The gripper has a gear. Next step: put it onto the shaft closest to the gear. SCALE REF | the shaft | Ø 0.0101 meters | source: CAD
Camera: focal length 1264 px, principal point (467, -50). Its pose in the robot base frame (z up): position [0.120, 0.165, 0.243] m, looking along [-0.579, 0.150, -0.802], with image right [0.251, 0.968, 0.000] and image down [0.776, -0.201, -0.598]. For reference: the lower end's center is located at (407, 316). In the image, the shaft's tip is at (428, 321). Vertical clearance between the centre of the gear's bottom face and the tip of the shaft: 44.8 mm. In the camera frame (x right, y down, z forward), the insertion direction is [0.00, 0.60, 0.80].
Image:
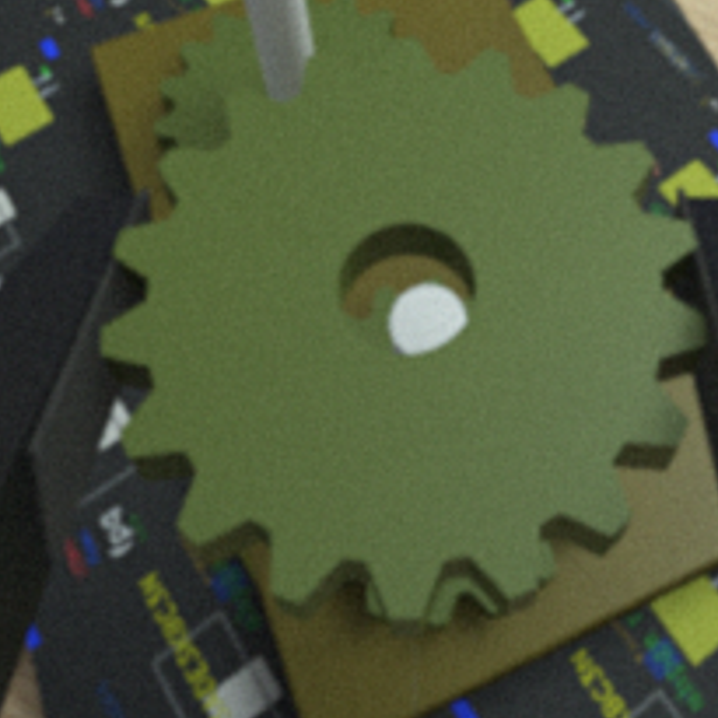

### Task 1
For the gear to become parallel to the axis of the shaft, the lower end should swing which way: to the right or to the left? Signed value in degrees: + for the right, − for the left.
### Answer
+1

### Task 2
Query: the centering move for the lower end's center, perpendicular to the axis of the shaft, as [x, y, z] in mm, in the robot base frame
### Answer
[-15.5, 4.6, 0.0]

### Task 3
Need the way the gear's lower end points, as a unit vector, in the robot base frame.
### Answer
[0.03, -0.03, -1.00]

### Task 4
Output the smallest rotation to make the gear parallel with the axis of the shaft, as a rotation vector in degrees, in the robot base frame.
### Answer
[2, 2, 0]

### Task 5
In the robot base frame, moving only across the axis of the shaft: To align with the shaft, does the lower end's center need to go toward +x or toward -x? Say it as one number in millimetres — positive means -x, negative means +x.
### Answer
+15.5

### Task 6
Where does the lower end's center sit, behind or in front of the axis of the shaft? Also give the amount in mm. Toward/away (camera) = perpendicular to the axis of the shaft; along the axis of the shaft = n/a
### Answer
In front, 16.0 mm

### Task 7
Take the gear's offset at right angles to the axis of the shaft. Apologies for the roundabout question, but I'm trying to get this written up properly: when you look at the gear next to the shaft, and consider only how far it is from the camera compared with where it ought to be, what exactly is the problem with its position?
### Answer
It's too close to the camera

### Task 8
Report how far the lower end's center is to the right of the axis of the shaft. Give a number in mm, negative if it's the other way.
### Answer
-2.2

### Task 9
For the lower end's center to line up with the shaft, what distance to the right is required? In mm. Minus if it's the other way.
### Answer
+2.2

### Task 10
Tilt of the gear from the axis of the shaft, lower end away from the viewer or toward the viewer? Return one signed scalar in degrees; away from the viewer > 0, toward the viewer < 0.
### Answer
-2
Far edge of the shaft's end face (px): (424, 285)
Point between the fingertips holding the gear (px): (413, 236)
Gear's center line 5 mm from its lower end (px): (407, 295)
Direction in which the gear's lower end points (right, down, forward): [-0.02, 0.63, 0.78]
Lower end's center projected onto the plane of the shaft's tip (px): (421, 445)
